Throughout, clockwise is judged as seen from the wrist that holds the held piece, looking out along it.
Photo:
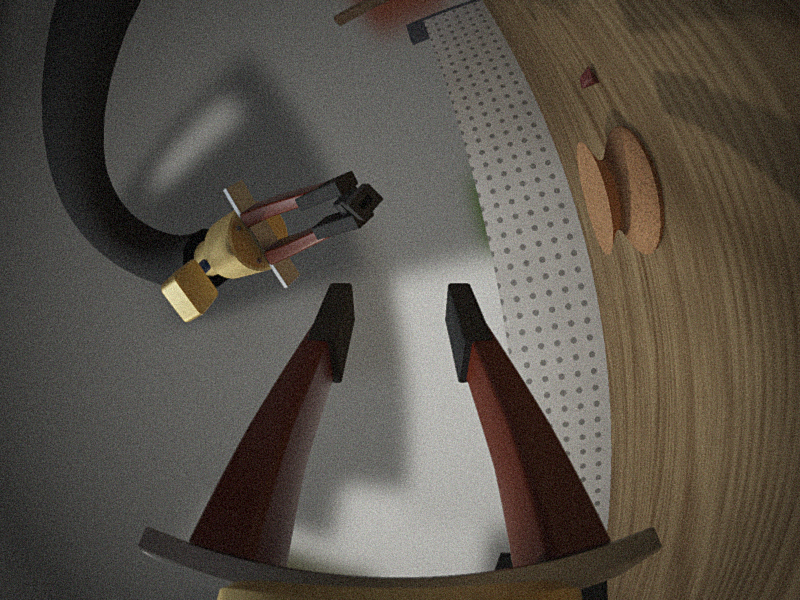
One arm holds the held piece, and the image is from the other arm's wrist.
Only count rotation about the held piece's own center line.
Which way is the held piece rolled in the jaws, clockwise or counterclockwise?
Clockwise
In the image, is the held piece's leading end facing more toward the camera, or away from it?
Toward
